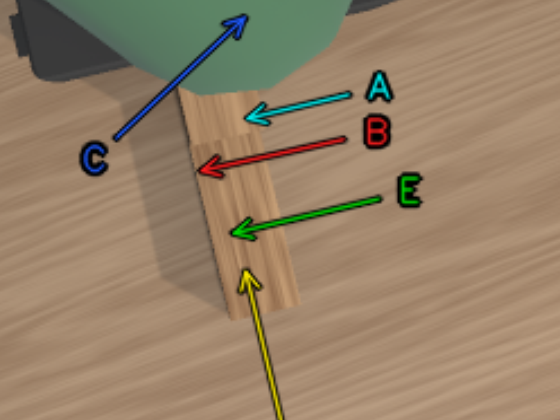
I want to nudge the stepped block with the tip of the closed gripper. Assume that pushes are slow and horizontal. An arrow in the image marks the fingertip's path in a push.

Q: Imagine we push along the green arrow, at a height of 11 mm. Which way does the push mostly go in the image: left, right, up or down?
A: left

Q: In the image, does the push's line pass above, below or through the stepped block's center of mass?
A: Below it

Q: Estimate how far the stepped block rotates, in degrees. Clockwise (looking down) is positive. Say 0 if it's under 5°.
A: 27
